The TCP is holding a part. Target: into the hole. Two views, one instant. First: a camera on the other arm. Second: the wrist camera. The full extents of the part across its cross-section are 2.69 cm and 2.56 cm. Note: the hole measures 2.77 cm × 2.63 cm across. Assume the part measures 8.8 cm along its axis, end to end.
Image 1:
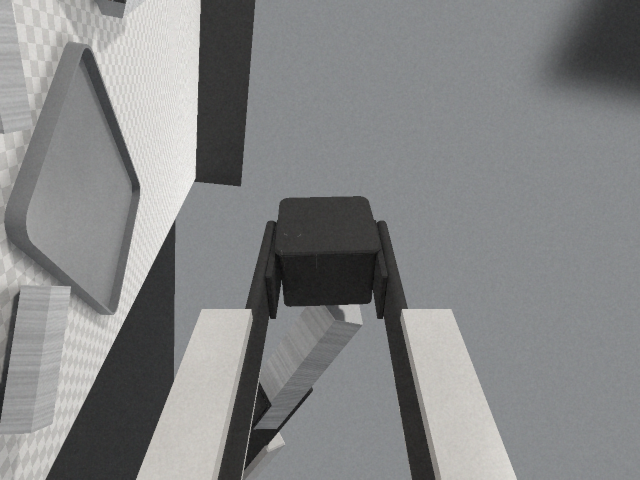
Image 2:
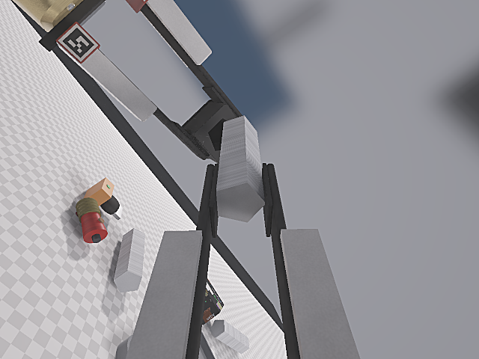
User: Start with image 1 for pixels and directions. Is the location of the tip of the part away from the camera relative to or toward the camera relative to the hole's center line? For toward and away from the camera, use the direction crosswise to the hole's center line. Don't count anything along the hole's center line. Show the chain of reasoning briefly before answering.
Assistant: Image 1: tip at (341, 304), hole at (326, 275)
Image 2: tip at (238, 131), hole at (223, 135)
Let g be the gap along the axis, d the offset away from image 1's camera, and s the offset to the right in image 1
s ≈ 7.3 mm
In image 1 it looks 14.0 mm out along the axis: 0.75 g - 0.66 d + 0.02 s = 14.0
In image 2 it looks 9.9 mm out along the axis: 0.47 g + 0.82 d + 0.33 s = 9.9
Solving: g = 17.6 mm, d = -1.0 mm
So: toward
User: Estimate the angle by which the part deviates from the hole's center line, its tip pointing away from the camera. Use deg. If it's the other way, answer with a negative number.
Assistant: 9
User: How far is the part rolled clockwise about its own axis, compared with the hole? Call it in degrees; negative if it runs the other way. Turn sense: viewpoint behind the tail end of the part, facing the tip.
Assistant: 16
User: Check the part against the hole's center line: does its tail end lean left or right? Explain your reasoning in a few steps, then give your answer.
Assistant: Tip at (341, 304)
50 mm back along its center line: (291, 368)
If it were straight, that would be at (338, 366)
The difference has a component of 46.1 px left
At about 1.82 px/mm, that's 46.1 / 1.82 = 25.3 mm
Its tail end leans asin(25.3 / 50) = 30° that way, so its tip points right
So: left
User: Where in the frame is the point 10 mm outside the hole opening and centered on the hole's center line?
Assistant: (326, 291)
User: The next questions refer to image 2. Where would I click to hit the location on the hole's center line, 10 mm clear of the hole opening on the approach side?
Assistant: (229, 137)
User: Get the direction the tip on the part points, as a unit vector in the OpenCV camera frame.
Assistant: [-0.02, -0.57, 0.82]
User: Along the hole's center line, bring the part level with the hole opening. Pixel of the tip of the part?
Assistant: (228, 128)
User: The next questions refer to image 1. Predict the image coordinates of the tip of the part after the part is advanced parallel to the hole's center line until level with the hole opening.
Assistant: (342, 277)
